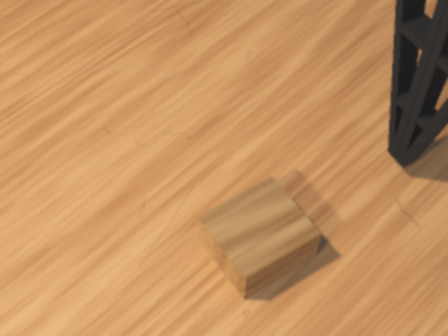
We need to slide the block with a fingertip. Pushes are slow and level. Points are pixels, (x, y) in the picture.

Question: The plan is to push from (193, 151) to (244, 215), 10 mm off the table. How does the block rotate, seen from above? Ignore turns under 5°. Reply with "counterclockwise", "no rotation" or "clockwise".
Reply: no rotation
